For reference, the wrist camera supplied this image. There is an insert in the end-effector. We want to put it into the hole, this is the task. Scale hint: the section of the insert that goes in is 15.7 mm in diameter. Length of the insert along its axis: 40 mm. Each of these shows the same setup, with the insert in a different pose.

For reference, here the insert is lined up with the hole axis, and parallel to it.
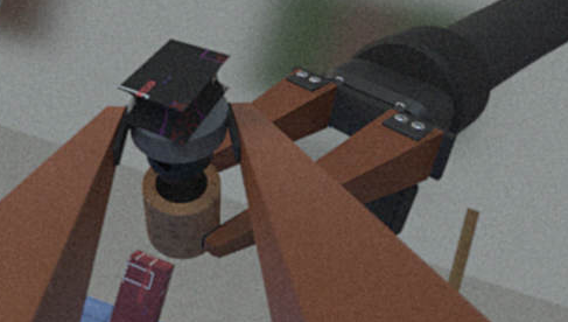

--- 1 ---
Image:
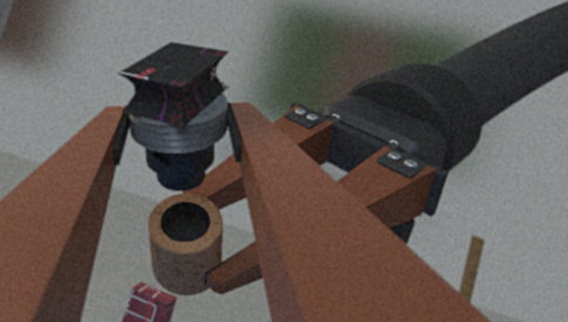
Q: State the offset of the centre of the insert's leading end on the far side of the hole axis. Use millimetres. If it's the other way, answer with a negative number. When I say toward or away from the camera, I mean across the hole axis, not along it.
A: -4.7

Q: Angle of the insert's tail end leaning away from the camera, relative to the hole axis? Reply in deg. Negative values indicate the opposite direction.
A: +10
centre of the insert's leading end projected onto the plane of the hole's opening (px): [183, 232]
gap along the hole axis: 26.6 mm

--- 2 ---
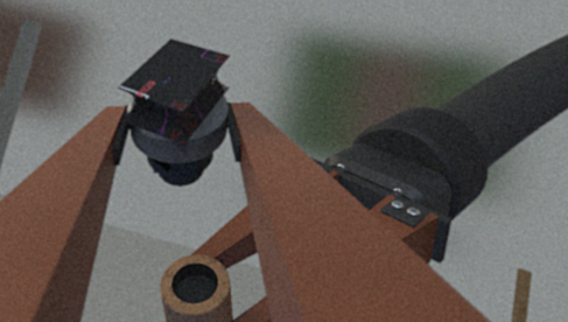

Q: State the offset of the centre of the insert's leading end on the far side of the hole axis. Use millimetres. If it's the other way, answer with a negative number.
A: 0.0

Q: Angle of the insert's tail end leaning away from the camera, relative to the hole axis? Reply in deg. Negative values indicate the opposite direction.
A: -8
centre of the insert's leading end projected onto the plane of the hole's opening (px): [195, 282]
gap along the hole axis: 55.2 mm

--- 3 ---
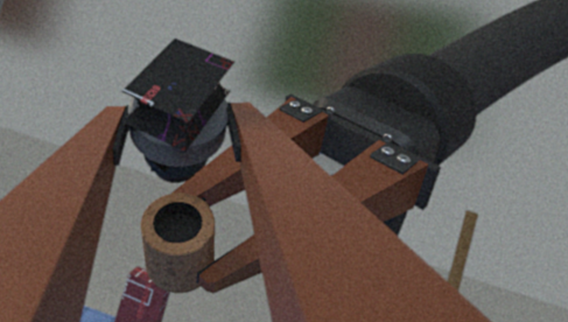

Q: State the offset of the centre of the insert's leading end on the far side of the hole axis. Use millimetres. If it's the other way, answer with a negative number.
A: +2.6

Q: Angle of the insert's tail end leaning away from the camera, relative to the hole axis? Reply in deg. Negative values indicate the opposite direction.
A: -6
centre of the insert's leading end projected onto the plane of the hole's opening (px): [178, 215]
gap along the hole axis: 26.6 mm

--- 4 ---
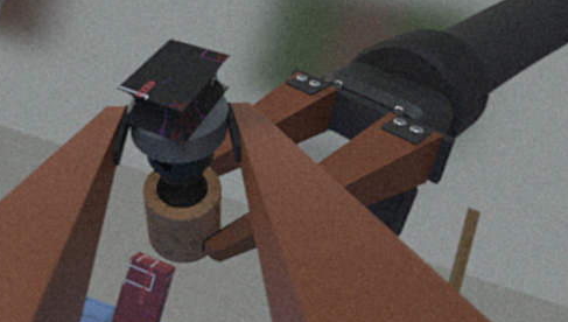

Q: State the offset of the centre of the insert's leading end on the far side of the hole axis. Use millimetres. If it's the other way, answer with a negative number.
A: -0.5

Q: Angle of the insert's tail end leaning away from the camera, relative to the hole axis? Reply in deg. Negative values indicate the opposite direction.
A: 0
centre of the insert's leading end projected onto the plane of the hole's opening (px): [182, 188]
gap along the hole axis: 9.4 mm

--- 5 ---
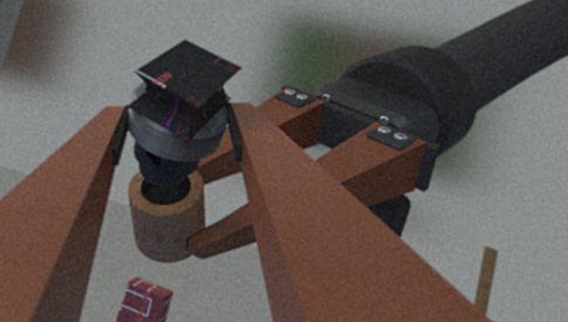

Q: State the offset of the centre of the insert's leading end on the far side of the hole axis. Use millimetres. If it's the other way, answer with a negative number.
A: -6.6

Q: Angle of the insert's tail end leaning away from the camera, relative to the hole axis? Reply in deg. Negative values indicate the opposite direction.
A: -3
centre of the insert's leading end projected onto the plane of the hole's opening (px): [164, 200]
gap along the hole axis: 13.6 mm

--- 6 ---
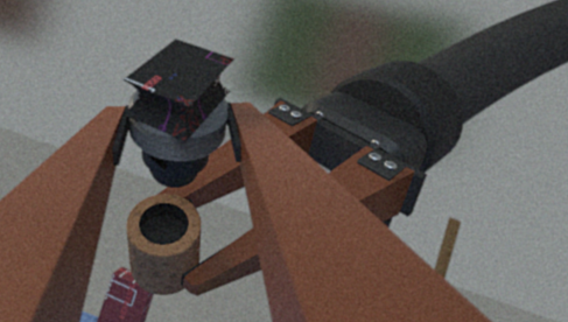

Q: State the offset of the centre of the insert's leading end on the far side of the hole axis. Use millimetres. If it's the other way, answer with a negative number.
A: 0.0

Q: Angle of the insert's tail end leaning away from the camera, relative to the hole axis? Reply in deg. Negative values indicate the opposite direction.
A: +3
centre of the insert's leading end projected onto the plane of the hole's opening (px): [174, 222]
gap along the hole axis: 26.6 mm

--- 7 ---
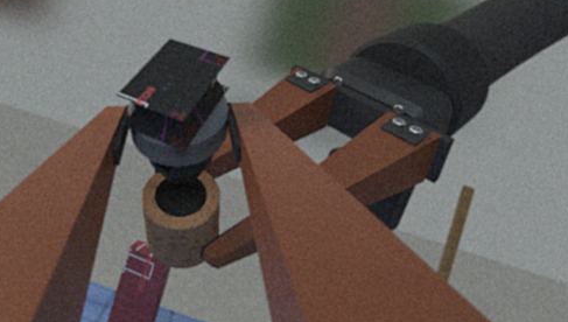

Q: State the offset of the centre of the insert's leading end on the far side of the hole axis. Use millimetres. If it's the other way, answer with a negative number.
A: +3.6

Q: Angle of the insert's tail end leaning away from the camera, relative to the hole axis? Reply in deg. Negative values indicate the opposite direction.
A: -2
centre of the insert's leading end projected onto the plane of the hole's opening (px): [182, 185]
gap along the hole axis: 11.0 mm
